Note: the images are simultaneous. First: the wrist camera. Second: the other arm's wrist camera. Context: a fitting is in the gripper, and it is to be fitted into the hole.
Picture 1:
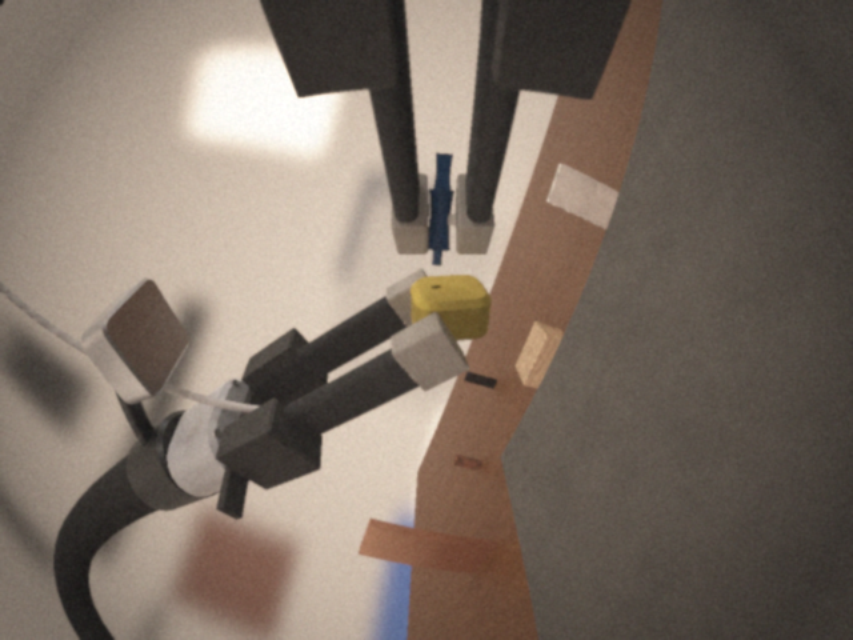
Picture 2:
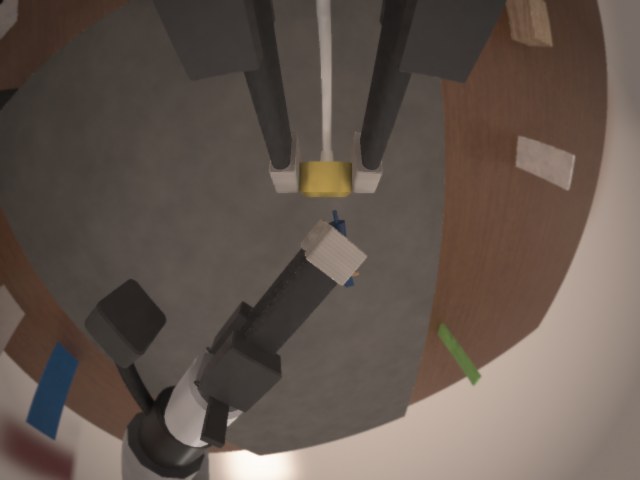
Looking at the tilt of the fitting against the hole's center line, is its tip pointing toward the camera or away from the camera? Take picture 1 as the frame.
Toward

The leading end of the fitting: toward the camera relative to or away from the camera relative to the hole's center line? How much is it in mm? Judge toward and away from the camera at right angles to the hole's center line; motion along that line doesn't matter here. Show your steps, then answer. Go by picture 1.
Picture 1: tip at [436, 265], hole at [436, 287]
Picture 2: tip at [334, 210], hole at [326, 196]
Let g be the gap along the axis, d the offset away from picture 1's camera, and s the offset to the right in picture 1
s ≈ 0.0 mm
In picture 1 it looks 8.1 mm out along the axis: 0.89 g + 0.47 d = 8.1
In picture 2 it looks 3.7 mm across the axis (right is positive): 0.98 d - 0.2 s = 3.7
Solving: g = 7.1 mm, d = 3.8 mm
Final answer: 3.8 mm away

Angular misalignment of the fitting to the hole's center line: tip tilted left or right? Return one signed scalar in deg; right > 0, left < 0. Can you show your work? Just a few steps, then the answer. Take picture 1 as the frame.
Tip at [436, 265]
30 mm back along its center line: [442, 184]
If it were straight, that would be at [438, 185]
The difference has a component of 4.5 px right
At about 2.89 px/mm, that's 4.5 / 2.89 = 1.6 mm
Its back end leans asin(1.6 / 30) = 3° that way, so its tip points left
Final answer: -3
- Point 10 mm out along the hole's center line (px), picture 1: [436, 262]
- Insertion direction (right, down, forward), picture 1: [-0.01, 0.82, 0.57]
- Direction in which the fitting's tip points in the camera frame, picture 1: [-0.06, 0.92, 0.38]
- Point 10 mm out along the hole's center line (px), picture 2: [326, 216]
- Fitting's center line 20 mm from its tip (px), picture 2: [341, 248]
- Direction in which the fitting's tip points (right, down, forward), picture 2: [-0.21, -0.92, -0.33]
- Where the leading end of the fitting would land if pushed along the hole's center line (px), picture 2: [334, 196]
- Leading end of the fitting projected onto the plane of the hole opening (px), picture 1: [436, 282]

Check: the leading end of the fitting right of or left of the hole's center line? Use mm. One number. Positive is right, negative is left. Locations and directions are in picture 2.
3.7

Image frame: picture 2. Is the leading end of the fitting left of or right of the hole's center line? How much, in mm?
3.7 mm right
